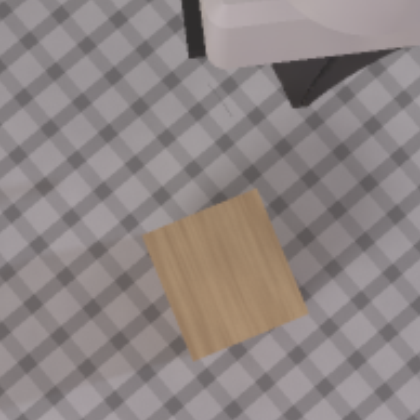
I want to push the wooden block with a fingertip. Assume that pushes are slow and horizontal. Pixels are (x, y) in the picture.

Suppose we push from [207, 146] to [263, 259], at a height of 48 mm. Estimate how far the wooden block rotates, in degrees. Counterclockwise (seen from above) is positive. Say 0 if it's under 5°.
-34
